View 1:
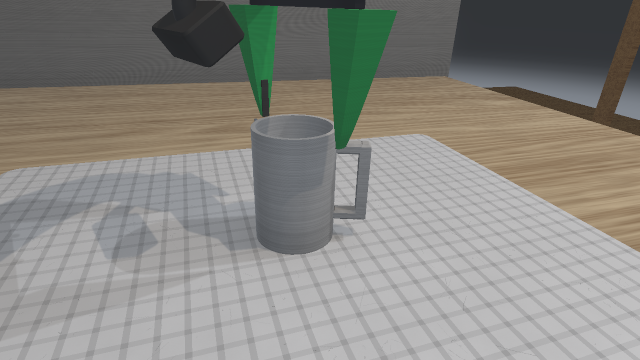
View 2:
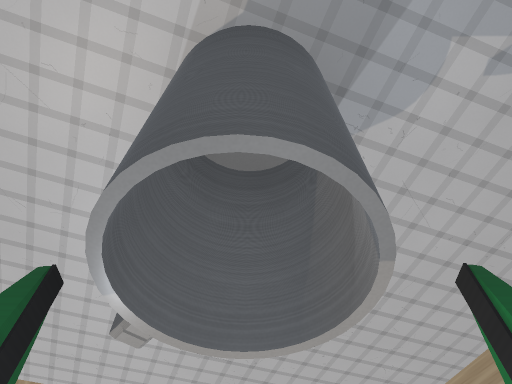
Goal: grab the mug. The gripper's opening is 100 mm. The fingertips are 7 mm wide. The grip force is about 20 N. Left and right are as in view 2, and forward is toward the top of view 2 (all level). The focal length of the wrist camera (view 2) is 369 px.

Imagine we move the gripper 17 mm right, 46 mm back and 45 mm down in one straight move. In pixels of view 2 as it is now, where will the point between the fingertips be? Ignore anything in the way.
(298, 270)

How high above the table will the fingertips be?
49 mm

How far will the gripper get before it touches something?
About 34 mm

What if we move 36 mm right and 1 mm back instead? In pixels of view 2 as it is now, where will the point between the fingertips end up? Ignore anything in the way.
(402, 275)

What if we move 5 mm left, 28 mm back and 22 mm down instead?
(244, 281)

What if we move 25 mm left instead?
(157, 272)

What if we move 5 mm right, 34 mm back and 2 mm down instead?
(272, 345)
